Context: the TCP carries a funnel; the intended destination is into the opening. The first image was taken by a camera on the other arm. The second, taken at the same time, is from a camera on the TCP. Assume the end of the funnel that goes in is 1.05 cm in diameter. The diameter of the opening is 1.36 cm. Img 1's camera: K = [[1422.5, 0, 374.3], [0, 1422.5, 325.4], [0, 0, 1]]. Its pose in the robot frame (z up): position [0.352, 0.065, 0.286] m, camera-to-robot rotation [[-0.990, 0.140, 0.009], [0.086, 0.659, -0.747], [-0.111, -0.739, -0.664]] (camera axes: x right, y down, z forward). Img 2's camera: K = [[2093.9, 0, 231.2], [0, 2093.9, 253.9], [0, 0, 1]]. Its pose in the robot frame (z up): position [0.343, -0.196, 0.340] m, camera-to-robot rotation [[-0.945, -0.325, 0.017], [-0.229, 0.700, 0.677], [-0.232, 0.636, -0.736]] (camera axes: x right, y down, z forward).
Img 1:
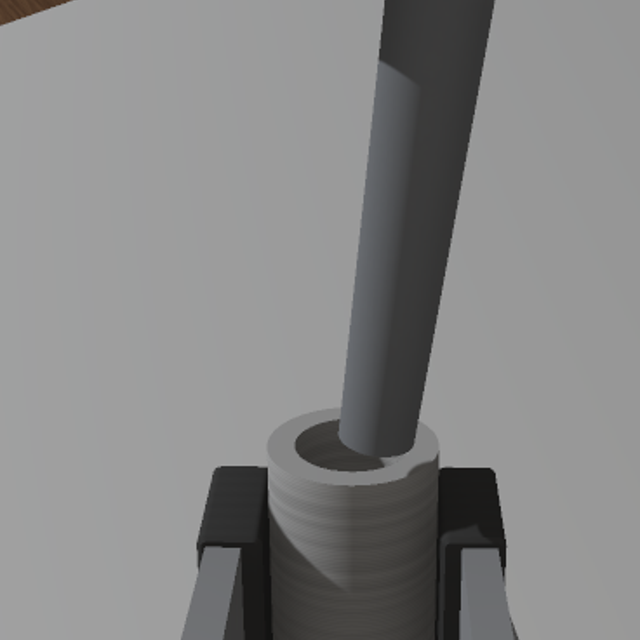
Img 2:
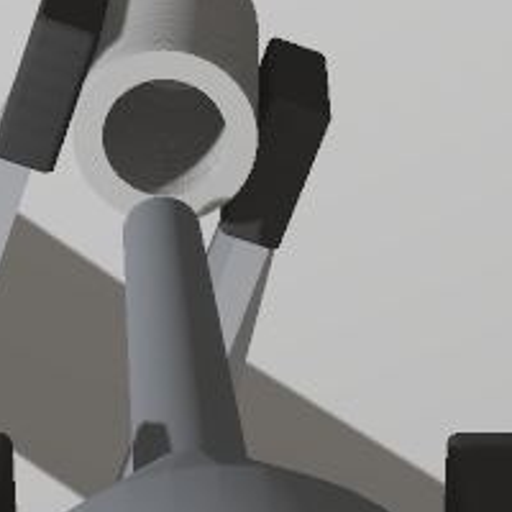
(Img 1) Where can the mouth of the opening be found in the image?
[353, 444]
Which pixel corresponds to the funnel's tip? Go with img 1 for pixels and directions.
[376, 437]
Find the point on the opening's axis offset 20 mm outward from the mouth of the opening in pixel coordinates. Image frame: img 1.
[352, 283]
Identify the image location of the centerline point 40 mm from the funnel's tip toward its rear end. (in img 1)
[427, 83]
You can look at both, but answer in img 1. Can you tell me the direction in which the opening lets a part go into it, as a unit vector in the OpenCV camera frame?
[0.00, 0.93, 0.38]
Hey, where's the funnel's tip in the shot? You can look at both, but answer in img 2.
[161, 231]
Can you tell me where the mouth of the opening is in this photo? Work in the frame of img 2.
[164, 138]
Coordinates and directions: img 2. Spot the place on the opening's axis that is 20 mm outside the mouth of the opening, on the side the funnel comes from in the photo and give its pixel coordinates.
[156, 210]
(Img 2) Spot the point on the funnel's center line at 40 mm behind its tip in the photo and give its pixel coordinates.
[187, 437]
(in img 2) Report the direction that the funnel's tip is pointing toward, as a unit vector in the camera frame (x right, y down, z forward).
[-0.09, -0.48, 0.87]
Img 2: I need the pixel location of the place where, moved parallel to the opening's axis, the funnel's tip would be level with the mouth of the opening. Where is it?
[163, 212]
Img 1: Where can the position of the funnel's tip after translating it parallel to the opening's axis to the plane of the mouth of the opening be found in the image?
[376, 478]
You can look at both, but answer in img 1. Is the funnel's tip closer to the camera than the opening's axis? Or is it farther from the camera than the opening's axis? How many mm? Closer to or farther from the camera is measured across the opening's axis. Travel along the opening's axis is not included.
closer, 8.4 mm
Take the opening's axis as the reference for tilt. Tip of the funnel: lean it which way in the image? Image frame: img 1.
Right
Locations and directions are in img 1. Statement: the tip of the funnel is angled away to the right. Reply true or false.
false
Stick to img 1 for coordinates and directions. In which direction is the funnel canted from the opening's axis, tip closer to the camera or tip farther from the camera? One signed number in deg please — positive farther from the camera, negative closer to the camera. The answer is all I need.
3
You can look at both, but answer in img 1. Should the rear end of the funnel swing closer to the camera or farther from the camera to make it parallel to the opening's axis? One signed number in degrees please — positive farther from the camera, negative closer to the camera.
3
